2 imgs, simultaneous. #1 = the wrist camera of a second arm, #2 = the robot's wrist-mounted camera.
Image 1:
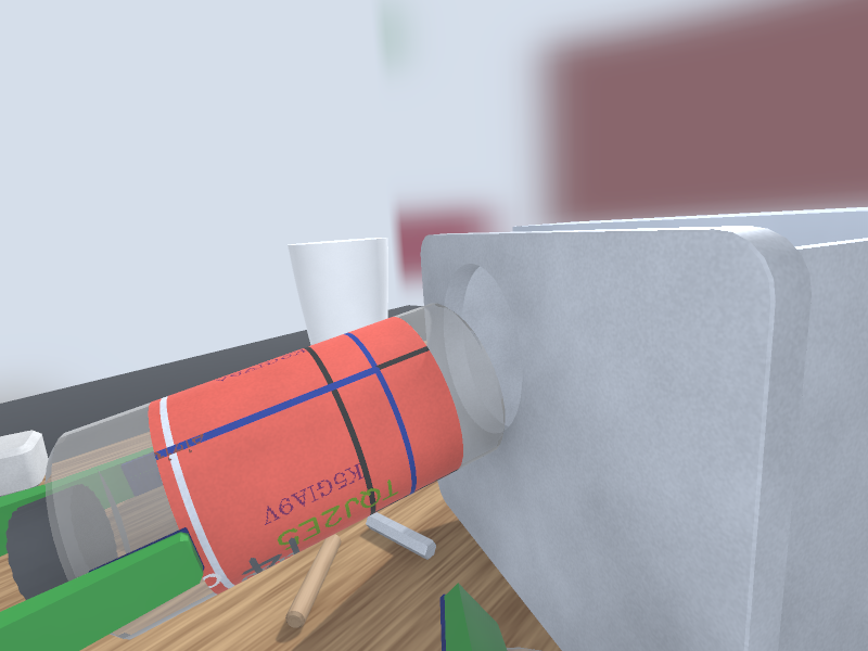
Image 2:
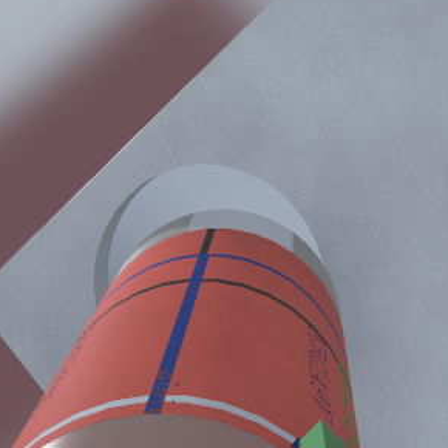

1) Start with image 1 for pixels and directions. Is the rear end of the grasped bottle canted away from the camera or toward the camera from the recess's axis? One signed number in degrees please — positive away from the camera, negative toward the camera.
-2

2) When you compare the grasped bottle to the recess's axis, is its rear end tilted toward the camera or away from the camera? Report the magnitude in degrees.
toward, 2 degrees

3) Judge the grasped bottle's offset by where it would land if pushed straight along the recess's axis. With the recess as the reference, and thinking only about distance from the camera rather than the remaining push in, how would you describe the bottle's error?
Further from the camera than the target

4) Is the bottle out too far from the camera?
Yes

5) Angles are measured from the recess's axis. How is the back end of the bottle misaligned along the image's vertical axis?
Tilted down
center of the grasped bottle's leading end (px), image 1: (460, 376)
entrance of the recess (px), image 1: (476, 348)
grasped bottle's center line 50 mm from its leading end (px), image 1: (313, 439)
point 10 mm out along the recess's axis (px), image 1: (448, 353)
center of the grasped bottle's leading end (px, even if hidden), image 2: (224, 323)
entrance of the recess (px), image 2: (206, 286)
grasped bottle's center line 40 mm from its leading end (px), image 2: (203, 424)
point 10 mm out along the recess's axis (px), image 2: (193, 300)
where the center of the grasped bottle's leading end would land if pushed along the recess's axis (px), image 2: (231, 313)
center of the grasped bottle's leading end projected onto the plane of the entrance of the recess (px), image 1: (478, 372)

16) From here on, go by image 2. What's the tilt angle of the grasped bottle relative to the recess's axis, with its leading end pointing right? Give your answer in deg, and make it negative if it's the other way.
-11

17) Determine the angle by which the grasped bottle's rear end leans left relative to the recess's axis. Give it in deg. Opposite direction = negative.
-11
